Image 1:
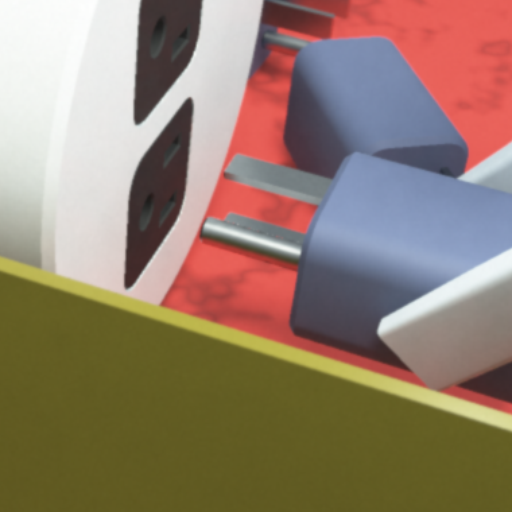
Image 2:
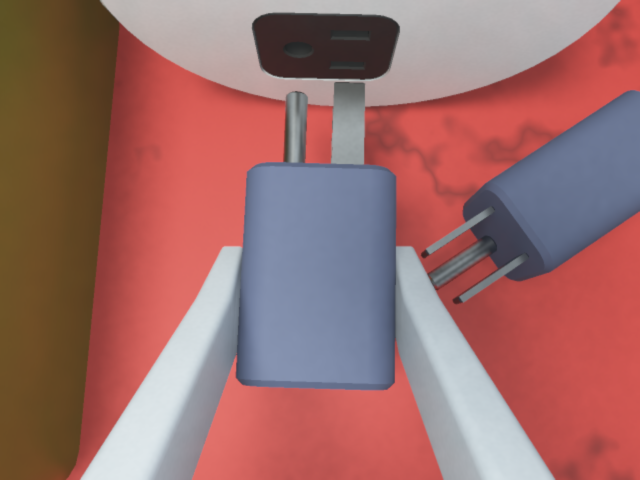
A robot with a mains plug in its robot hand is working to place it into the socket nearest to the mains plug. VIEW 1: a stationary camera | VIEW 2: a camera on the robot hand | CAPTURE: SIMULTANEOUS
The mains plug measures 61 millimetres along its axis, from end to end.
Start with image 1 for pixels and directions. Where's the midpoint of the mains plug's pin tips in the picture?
(215, 210)
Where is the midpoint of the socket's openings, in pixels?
(159, 194)
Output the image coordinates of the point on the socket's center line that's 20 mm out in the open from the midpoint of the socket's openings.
(268, 224)
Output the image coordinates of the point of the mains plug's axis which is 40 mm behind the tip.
(443, 276)
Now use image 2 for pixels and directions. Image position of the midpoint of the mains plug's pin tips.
(324, 95)
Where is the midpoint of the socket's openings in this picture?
(325, 50)
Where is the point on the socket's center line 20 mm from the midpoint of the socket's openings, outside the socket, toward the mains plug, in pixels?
(323, 137)
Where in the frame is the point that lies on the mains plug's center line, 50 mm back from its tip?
(316, 330)
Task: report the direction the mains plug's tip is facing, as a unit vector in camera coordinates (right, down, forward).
[0.03, -0.99, 0.16]
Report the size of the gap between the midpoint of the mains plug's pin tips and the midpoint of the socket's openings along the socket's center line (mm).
10.4 mm
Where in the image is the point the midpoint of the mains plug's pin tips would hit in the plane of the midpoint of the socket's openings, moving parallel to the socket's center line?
(325, 51)
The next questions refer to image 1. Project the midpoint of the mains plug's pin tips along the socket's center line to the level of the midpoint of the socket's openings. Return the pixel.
(159, 195)
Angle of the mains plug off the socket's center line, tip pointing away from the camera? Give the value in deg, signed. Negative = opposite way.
0
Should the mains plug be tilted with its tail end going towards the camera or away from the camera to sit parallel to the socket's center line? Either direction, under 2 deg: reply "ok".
ok
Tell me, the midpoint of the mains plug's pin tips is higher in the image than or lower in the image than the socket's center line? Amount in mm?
Lower, 0.2 mm
